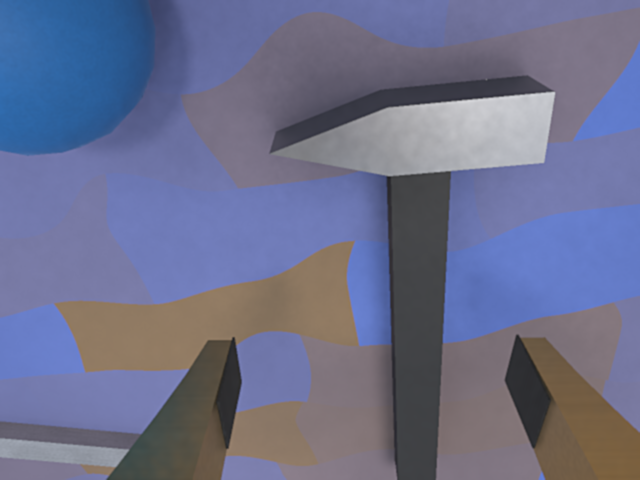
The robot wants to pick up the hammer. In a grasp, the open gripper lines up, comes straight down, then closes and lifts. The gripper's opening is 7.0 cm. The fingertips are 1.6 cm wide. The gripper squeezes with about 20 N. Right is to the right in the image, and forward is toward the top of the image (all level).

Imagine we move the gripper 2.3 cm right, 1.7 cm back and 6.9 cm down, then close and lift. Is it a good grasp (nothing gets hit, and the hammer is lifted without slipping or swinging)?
Yes.

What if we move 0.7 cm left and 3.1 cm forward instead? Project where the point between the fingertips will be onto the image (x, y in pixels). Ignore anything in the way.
(349, 259)

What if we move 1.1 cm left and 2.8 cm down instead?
(329, 292)

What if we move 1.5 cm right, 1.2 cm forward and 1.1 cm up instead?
(446, 356)
